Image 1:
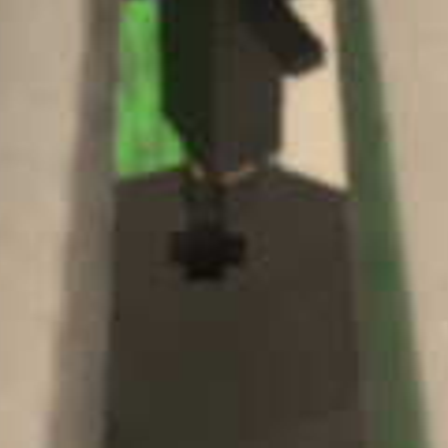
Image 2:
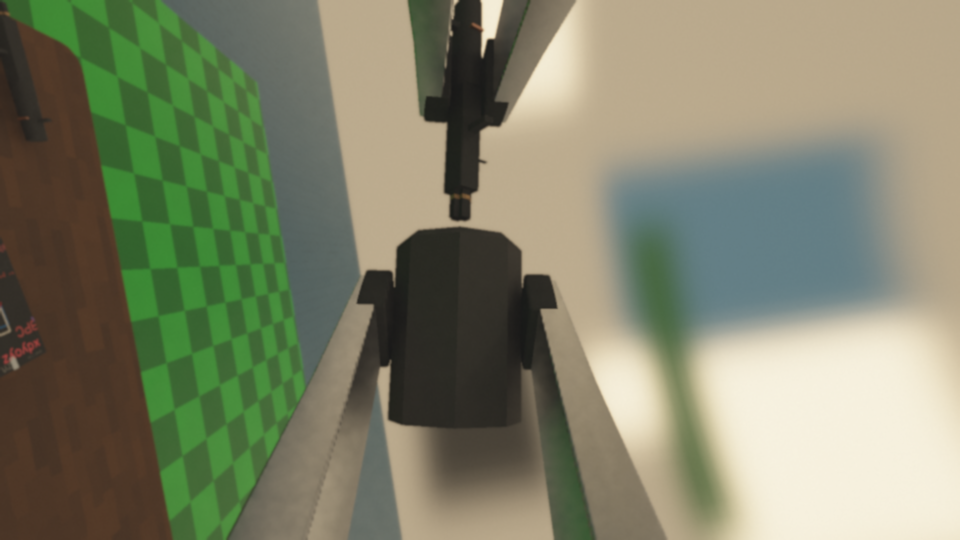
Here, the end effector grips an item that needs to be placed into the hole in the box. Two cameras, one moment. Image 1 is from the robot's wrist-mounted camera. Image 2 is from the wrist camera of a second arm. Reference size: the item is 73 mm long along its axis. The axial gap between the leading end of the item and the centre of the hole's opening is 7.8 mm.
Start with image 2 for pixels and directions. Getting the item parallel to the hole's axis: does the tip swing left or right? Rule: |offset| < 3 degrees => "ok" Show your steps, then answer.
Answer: Tip at [459, 218]
50 mm back along its center line: [465, 68]
If it were straight, that would be at [463, 67]
The difference has a component of 1.8 px right
At about 3.15 px/mm, that's 1.8 / 3.15 = 0.6 mm
Its tail end leans asin(0.6 / 50) = 1° that way, so its tip points left
Final answer: ok
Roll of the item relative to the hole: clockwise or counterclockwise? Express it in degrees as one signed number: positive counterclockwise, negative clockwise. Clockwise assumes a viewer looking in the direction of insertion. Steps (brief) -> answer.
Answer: Across its tip, its midline runs from [451, 216] to [468, 221]
Matched to the hole, that would run from [449, 218] to [469, 219]
So it's rolled about 34° counterclockwise
Final answer: 34
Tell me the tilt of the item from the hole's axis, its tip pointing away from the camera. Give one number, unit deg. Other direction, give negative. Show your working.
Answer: Tip at [459, 218]
50 mm back along its center line: [465, 68]
If it were straight, that would be at [463, 67]
The difference has a component of 0.4 px farther from the camera
At about 1.85 px/mm, that's 0.4 / 1.85 = 0.2 mm
Its tail end leans asin(0.2 / 50) = 0° that way
Final answer: 0
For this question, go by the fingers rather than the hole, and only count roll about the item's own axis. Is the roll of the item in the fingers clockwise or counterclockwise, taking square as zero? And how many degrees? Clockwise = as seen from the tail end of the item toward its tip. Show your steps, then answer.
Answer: Across its tip, its midline runs from [451, 216] to [468, 221]
Square in the fingers, that would run from [449, 218] to [469, 219]
So it's rolled about 29° counterclockwise
Final answer: Counterclockwise, 29 degrees
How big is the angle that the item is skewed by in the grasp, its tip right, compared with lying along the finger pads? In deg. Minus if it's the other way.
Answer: -1
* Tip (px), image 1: [220, 198]
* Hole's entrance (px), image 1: [206, 249]
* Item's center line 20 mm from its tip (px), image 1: [220, 26]
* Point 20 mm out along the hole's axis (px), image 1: [203, 87]
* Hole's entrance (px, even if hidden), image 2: [454, 244]
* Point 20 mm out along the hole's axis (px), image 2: [456, 181]
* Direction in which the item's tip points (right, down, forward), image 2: [-0.03, 0.98, -0.20]
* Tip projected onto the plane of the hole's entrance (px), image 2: [459, 244]
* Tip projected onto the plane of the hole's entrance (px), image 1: [220, 258]
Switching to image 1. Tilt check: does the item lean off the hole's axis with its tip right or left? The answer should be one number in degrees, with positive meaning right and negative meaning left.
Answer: -1
